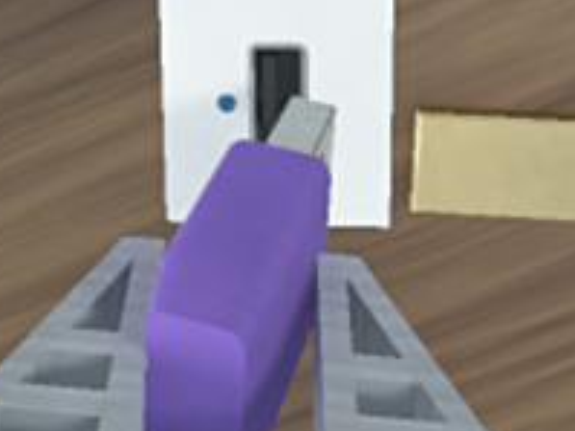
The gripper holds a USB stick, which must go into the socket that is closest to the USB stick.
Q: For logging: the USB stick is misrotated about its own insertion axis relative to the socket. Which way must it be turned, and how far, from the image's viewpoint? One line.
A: counterclockwise 3.9 degrees
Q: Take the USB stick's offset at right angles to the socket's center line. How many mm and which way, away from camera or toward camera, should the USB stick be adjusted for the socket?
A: 1 mm toward the camera.
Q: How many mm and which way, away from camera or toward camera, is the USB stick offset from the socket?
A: 1 mm away from the camera.
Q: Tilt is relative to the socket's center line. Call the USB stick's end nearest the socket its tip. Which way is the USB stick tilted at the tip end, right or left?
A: Right
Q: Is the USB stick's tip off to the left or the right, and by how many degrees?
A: The right, 15.5°
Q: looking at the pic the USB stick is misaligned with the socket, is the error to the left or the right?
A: to the right
